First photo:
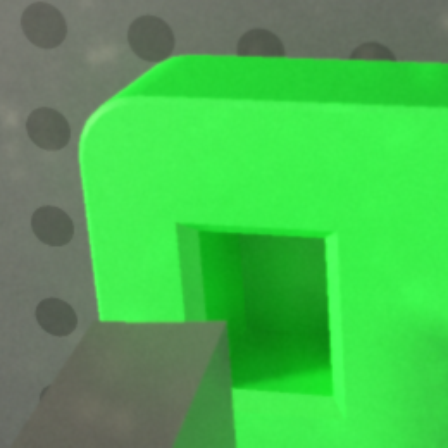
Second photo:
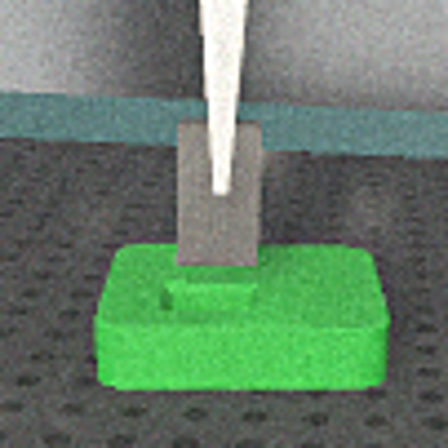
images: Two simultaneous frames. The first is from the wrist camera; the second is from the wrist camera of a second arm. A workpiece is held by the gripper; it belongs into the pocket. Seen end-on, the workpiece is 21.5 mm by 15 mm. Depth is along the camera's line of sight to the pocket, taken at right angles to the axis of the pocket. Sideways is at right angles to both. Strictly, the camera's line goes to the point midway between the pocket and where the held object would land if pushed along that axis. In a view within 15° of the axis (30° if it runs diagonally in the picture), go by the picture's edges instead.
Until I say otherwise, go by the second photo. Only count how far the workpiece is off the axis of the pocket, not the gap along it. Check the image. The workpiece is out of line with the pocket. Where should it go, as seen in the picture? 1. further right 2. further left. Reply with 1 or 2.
2

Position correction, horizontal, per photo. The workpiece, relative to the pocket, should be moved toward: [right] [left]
Left

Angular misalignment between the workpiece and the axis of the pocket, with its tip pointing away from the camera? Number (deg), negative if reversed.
-6

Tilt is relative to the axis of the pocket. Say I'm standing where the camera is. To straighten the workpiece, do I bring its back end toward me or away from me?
Toward

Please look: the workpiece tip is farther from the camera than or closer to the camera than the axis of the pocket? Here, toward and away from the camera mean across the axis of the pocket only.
Closer

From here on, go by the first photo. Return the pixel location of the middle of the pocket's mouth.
(262, 323)

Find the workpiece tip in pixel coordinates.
(169, 400)

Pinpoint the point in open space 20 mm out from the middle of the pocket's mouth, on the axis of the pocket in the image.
(203, 426)

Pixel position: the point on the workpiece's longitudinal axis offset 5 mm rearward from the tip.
(156, 428)

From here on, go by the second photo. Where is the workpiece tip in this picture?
(217, 259)

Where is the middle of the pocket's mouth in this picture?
(210, 296)

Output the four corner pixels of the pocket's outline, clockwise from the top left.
(170, 285), (251, 285), (251, 307), (166, 307)

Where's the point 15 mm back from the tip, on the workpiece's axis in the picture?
(218, 205)

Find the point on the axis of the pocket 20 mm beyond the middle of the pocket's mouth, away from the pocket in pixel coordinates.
(210, 228)

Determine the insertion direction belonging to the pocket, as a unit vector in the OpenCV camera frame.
[-0.06, 0.95, 0.29]

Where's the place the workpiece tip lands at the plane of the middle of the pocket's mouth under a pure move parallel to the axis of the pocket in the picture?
(217, 305)

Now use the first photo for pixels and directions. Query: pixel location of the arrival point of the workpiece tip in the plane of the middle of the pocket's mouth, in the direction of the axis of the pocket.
(211, 334)

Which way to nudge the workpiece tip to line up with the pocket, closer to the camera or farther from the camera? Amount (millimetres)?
Closer, 5 mm

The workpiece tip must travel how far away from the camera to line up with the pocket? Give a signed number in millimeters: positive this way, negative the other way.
-5
